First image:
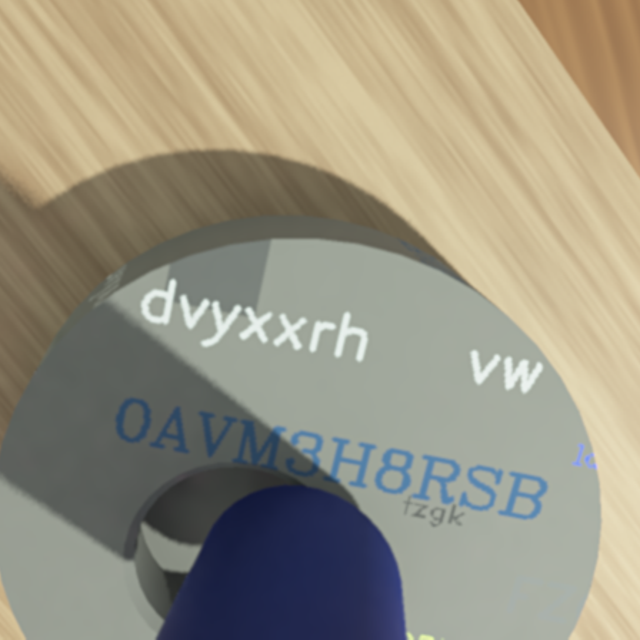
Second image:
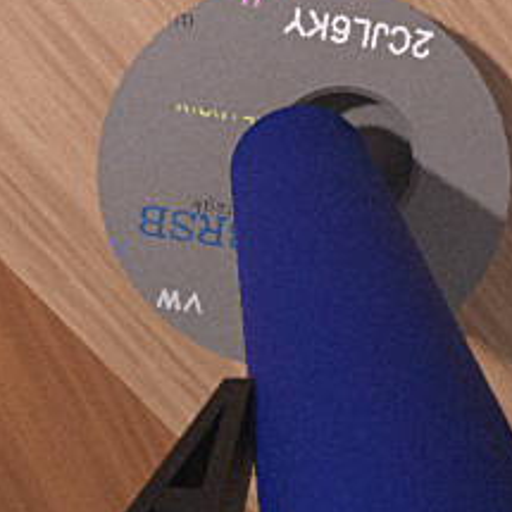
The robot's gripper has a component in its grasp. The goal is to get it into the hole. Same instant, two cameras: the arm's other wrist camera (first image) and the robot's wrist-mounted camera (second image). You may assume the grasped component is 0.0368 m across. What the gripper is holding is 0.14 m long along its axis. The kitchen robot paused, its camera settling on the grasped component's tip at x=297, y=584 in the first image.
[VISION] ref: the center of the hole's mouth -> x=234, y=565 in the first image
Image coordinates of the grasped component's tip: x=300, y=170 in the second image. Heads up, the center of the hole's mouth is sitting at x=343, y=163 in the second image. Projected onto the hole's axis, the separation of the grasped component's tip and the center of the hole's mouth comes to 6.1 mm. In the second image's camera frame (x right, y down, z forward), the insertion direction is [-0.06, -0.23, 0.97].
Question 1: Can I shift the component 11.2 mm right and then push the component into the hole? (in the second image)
No. Swing the component's rear end 10° left and 9° toward the top of the picture, pivoting on its tip. Then make that move, and slide it straight in.
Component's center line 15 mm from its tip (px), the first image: x=290, y=622
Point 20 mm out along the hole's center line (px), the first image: x=238, y=633
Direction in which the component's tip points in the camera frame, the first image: [0.25, -0.05, 0.97]
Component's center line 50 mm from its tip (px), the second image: x=329, y=267
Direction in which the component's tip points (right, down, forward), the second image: [-0.24, -0.38, 0.89]
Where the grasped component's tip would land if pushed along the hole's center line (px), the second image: x=302, y=164
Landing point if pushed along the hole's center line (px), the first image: x=294, y=565
